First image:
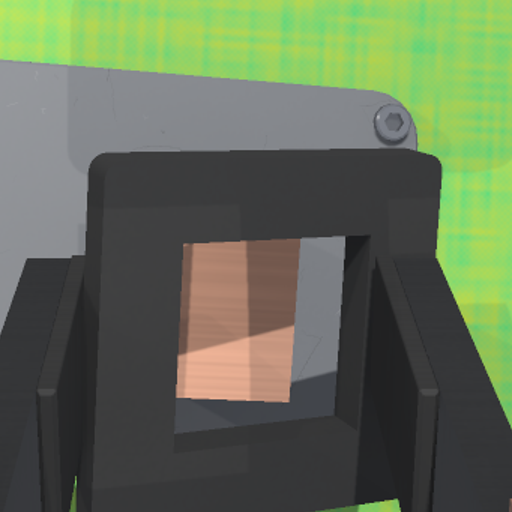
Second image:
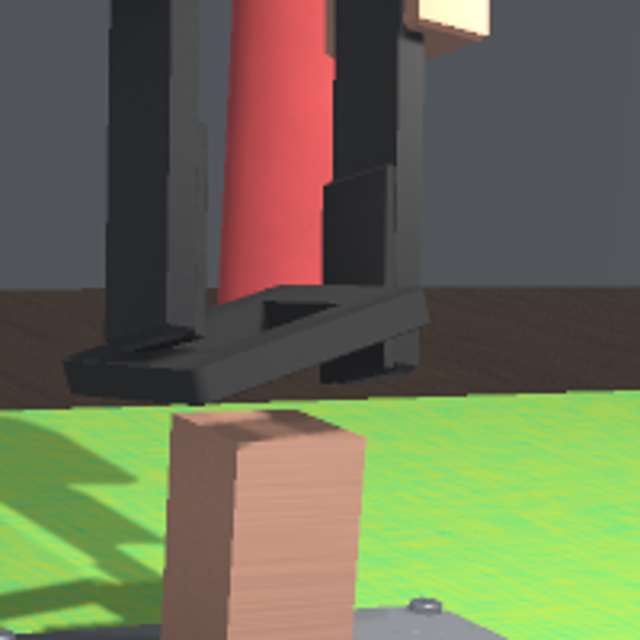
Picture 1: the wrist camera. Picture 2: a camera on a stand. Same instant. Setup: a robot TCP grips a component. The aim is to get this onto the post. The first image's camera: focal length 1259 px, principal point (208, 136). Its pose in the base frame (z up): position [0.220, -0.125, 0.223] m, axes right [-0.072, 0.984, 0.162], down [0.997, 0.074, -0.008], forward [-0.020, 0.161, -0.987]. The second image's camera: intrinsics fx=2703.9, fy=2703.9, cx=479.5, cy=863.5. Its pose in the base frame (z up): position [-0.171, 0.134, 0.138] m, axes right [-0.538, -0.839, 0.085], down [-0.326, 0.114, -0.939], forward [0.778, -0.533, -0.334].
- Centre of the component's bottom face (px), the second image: (248, 359)
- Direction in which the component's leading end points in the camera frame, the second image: [0.22, 0.91, 0.37]
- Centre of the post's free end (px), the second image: (268, 424)
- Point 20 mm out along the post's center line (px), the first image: (234, 329)
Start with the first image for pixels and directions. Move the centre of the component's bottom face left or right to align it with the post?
Left
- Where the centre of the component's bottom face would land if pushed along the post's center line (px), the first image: (236, 316)
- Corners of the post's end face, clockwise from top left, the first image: (125, 213), (301, 225), (289, 402), (112, 395)
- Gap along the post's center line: 11.3 mm
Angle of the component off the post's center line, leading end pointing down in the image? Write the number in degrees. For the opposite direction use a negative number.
-8
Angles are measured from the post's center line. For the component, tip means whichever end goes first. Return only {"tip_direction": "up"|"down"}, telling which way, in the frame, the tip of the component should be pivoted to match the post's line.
{"tip_direction": "down"}
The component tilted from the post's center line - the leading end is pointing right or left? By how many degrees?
Left, 15°
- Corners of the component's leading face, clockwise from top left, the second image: (66, 394), (288, 317), (435, 322), (202, 407)
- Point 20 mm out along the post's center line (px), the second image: (274, 309)
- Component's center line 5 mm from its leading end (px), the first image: (270, 339)
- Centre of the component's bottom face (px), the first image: (252, 328)
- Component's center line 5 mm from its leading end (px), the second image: (241, 331)
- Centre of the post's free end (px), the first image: (208, 309)
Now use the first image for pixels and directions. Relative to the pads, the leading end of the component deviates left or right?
Left
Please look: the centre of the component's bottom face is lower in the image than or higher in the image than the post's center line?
Lower
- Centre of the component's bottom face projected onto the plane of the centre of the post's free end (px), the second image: (244, 424)
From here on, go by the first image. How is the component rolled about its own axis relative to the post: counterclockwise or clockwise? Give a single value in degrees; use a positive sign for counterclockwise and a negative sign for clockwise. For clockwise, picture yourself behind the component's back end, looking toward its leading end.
4
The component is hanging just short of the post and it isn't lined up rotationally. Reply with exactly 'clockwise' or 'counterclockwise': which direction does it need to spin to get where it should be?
clockwise
